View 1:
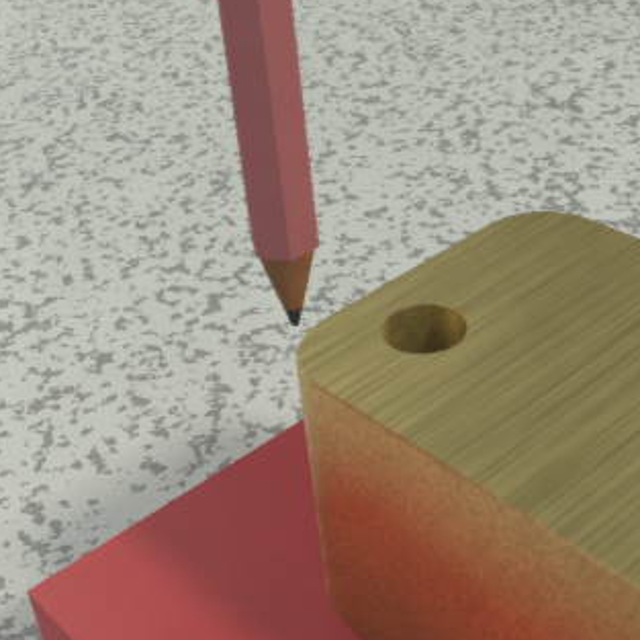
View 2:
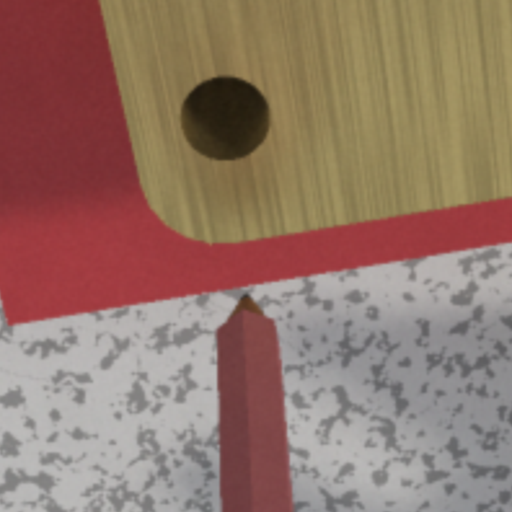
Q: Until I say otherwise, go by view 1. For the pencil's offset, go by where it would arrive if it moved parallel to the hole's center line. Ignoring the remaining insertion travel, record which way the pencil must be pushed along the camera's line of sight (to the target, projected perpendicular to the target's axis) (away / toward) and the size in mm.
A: Away, 11.4 mm
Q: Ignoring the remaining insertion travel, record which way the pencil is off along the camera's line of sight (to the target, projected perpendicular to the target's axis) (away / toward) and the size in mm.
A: Toward, 11.4 mm
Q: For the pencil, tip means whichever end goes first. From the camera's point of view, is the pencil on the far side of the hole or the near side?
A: The near side
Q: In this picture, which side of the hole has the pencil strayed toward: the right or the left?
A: It has strayed toward the left.
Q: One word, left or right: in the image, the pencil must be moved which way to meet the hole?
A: right
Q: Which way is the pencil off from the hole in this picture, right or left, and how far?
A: Left, 15.7 mm
